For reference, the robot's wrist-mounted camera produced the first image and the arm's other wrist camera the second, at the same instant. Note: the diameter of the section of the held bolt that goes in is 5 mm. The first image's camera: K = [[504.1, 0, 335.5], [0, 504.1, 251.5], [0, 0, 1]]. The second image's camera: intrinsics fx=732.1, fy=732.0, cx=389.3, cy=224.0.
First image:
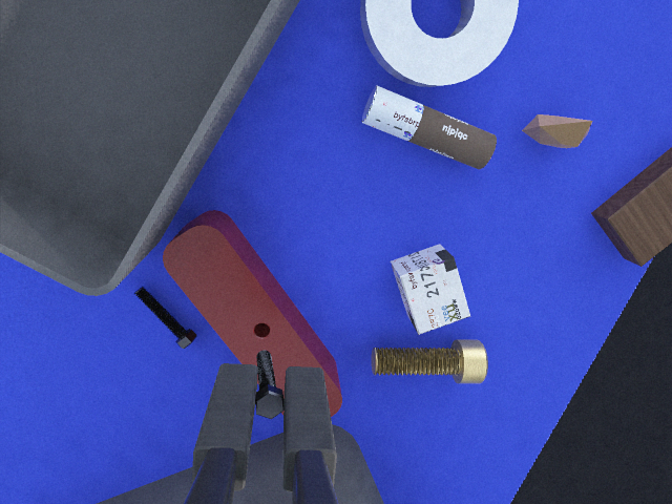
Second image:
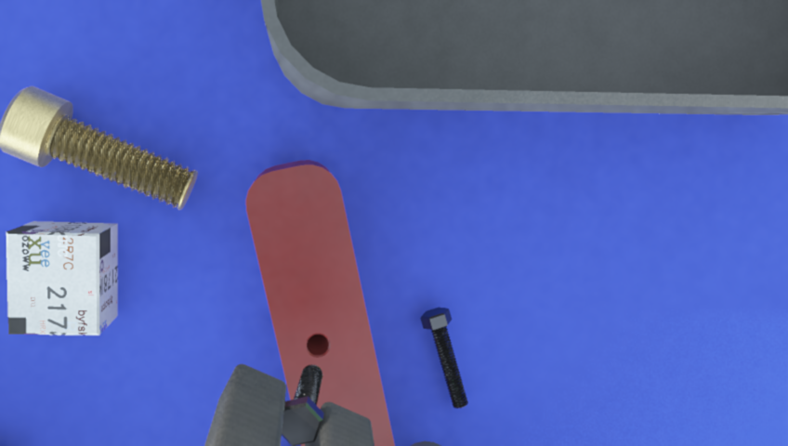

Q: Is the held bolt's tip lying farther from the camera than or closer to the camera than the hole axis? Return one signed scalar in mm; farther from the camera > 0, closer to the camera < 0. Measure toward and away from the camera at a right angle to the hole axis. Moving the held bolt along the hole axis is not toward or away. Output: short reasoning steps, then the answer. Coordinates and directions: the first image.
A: The first image: tip at (263, 356), hole at (262, 330)
The second image: tip at (312, 374), hole at (317, 345)
Let g be the gap along the axis, d the offset away from the first image's camera, and s the offset to the right in the first image
s ≈ 1.6 mm
In the first image it looks 8.2 mm out along the axis: 0.42 g + 0.91 d - 0.01 s = 8.2
In the second image it looks 6.4 mm out along the axis: 0.29 g - 0.78 d - 0.55 s = 6.4
Solving: g = 22.0 mm, d = -1.1 mm
Final answer: -1.1
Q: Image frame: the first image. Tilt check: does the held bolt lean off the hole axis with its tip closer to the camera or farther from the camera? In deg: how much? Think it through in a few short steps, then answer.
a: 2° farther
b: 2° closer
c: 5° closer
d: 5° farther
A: Tip at (263, 356)
30 mm back along its center line: (270, 405)
If it were straight, that would be at (258, 408)
The difference has a component of 3.4 px closer to the camera
At about 3.22 px/mm, that's 3.4 / 3.22 = 1.1 mm
Its back end leans asin(1.1 / 30) = 2° that way, so its tip points farther from the camera
Final answer: a
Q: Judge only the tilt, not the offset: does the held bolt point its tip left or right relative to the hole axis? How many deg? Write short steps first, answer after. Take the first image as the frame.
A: Tip at (263, 356)
30 mm back along its center line: (270, 405)
If it were straight, that would be at (258, 408)
The difference has a component of 11.3 px right
At about 3.68 px/mm, that's 11.3 / 3.68 = 3.1 mm
Its back end leans asin(3.1 / 30) = 6° that way, so its tip points left
Final answer: 6° left
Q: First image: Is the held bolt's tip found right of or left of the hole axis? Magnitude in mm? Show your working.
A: Tip at (263, 356), hole at (262, 330)
Gap along the axis ≈ 21.9 mm
Pushed straight in, it lands at (266, 328)
Its miss has a component of 4.5 px right
Scale that way ≈ 2.71 px/mm
Offset = 4.5 / 2.71 = 1.7 mm
Final answer: 1.7 mm right
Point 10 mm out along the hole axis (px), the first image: (260, 342)
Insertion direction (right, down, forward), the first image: [-0.09, -0.28, 0.96]
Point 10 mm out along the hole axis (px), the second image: (319, 357)
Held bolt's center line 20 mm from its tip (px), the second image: (304, 406)
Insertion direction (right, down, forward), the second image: [-0.13, -0.13, 0.98]
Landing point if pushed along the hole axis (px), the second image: (310, 346)
